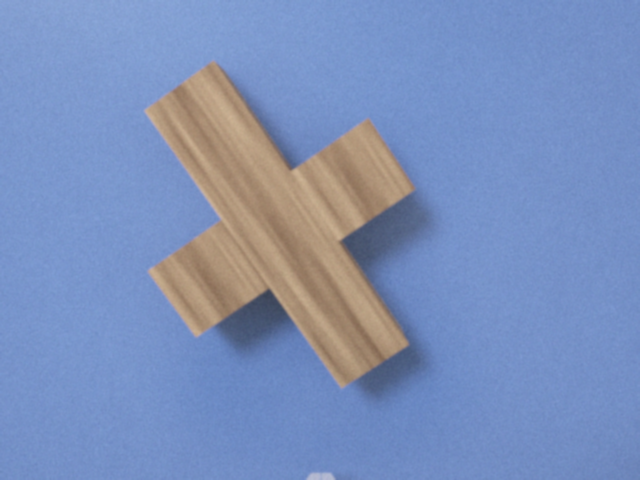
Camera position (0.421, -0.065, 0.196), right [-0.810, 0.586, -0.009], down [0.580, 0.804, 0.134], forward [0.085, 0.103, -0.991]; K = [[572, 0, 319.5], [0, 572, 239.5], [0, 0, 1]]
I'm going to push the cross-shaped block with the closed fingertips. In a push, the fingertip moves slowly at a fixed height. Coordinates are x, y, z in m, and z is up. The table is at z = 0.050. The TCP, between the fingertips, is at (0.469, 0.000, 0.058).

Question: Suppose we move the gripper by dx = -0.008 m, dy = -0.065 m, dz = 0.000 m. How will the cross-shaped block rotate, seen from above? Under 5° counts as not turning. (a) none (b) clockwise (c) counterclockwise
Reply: b
